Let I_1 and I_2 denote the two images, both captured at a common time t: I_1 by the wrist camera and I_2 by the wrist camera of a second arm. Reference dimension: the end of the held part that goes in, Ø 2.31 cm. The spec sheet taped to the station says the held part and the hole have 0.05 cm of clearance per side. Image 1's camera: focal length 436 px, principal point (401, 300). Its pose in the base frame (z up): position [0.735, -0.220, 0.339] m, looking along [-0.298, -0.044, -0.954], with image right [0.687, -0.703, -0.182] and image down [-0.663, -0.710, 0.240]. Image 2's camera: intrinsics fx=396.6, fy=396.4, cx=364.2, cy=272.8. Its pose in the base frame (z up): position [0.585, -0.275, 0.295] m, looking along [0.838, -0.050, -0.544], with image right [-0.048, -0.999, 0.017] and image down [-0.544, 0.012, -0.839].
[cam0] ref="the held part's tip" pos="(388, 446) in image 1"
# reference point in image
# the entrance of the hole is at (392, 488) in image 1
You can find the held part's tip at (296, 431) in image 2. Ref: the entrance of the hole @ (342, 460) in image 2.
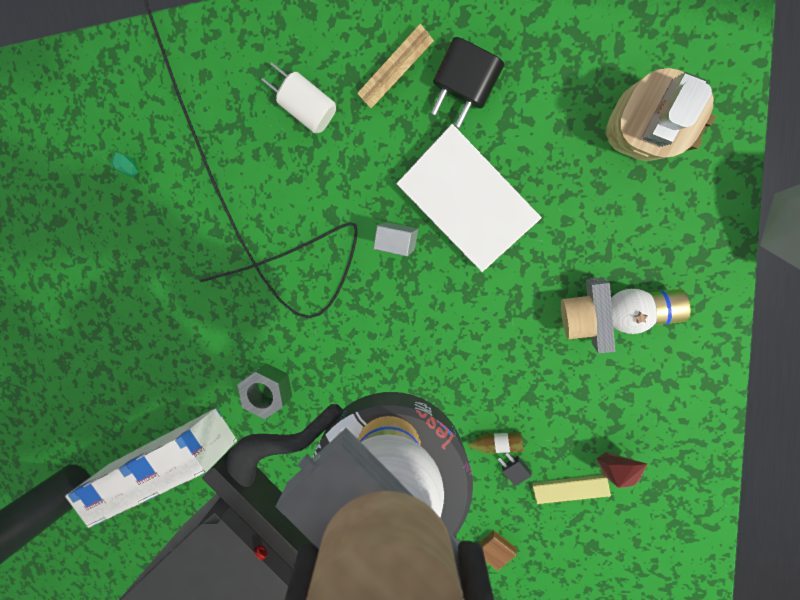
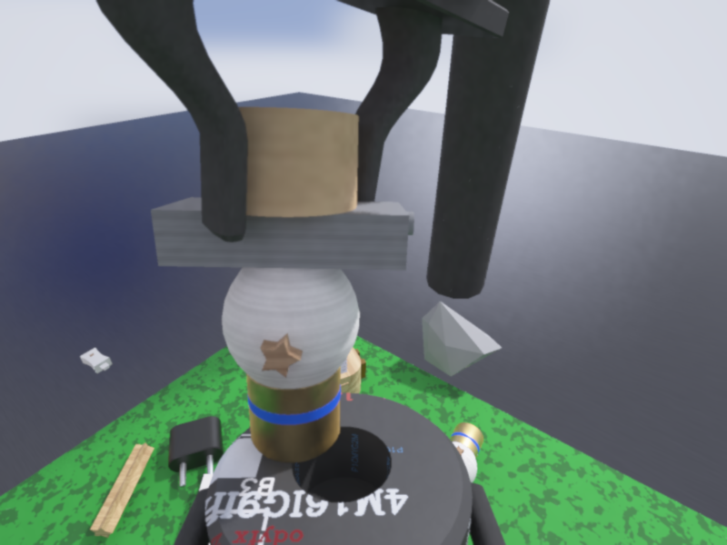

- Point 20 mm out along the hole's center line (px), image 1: (391, 519)
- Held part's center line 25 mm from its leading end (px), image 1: (387, 480)
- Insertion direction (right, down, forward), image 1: [0.00, -0.06, 1.00]
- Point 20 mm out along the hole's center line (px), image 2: (340, 389)
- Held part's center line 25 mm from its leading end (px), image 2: (293, 346)
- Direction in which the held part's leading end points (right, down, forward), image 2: [-0.03, 0.95, 0.30]
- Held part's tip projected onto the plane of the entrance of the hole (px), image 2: (296, 432)
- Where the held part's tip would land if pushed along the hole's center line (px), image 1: (388, 445)

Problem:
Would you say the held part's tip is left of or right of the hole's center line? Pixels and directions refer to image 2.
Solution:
Left

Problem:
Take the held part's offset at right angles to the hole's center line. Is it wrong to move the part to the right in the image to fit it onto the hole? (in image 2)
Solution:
No

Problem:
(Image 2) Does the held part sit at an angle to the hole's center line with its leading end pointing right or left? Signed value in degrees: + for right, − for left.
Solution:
-1

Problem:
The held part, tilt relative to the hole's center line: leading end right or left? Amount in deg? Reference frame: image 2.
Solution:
Left, 1°

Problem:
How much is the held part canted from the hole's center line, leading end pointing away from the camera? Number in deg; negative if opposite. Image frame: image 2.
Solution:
0

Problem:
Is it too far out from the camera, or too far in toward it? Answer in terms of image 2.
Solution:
Too far out from the camera, 11 mm.

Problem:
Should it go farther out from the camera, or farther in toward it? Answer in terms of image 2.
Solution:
Farther in toward the camera, 11 mm.

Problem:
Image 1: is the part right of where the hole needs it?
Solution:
no

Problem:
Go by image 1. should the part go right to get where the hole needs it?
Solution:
yes

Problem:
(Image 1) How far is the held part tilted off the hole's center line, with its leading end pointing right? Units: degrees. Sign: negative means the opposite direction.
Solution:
-1
